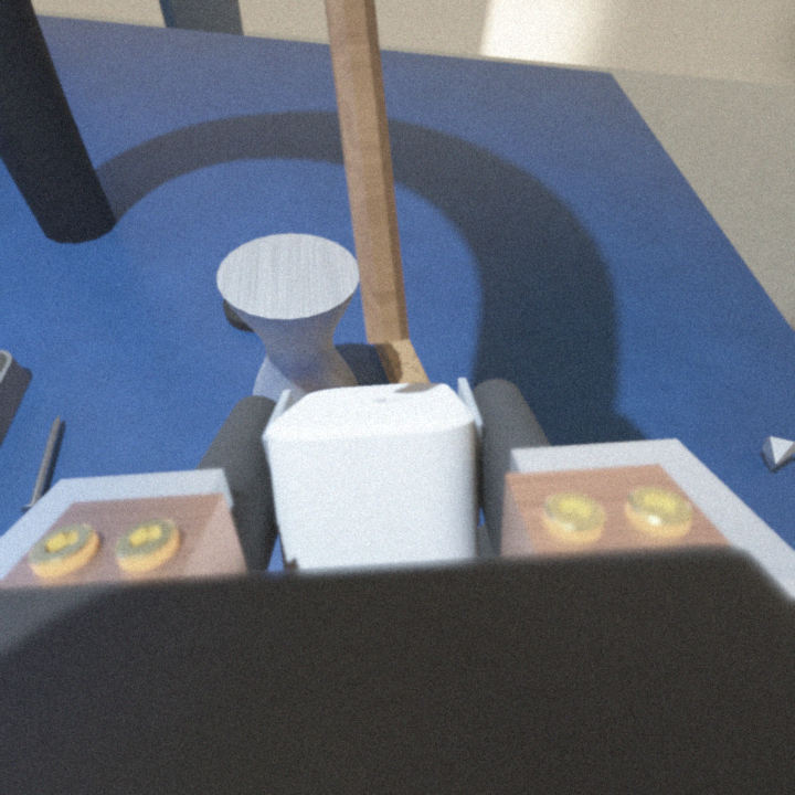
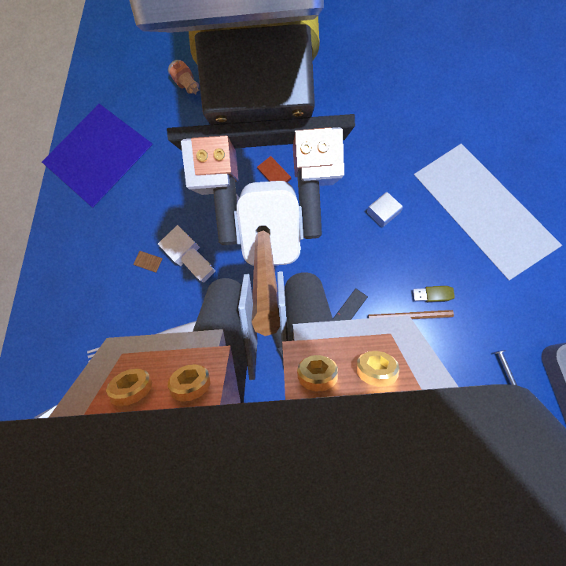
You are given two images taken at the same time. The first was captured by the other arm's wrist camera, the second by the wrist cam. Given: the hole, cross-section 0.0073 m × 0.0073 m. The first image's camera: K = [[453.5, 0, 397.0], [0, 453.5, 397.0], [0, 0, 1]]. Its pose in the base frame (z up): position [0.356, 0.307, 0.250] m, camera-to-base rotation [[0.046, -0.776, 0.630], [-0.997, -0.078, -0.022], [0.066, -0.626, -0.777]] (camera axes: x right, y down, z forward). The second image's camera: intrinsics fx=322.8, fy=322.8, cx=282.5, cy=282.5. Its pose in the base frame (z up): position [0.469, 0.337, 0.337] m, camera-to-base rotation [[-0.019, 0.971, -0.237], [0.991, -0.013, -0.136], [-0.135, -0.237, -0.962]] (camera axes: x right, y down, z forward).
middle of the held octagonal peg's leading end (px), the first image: (388, 340)
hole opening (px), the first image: (393, 398)
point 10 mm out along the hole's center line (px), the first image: (389, 340)
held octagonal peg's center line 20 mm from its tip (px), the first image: (373, 214)
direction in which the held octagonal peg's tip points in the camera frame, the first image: [0.11, 0.96, 0.24]
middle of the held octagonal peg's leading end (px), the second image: (262, 238)
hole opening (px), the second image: (262, 232)
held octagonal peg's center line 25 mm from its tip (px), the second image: (263, 254)
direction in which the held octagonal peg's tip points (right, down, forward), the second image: [-0.07, -0.39, 0.92]
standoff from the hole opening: 1.0 cm
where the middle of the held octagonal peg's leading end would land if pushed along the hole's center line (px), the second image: (263, 231)
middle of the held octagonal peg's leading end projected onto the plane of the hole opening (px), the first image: (392, 399)
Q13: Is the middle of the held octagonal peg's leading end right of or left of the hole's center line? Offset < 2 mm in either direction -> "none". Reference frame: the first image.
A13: none
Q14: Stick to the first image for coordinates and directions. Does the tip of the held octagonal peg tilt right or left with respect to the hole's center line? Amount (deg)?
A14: 2° right
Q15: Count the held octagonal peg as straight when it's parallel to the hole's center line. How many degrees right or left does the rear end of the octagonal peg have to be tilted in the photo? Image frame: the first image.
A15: 2° right.
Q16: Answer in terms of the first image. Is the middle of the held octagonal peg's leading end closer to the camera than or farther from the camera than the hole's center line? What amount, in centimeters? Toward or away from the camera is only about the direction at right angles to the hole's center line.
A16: 0.1 cm closer
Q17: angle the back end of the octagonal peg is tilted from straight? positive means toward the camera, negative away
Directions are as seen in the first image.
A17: +5°
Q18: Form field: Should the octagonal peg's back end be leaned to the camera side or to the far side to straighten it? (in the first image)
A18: The back end should be leaned 5° to the far side.
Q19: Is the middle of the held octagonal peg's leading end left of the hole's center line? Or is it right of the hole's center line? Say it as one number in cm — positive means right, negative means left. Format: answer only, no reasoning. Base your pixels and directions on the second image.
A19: 0.0
